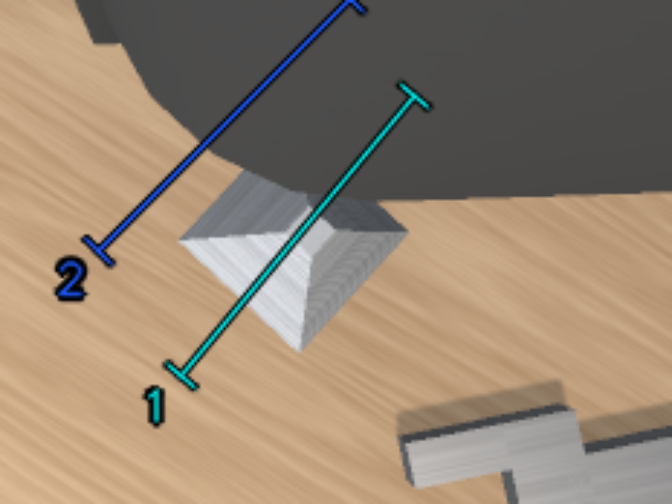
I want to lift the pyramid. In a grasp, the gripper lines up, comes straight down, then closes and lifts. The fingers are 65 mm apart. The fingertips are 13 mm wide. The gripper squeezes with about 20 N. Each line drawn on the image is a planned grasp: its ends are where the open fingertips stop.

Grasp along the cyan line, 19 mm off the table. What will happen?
It's held firmly, and lifts cleanly.
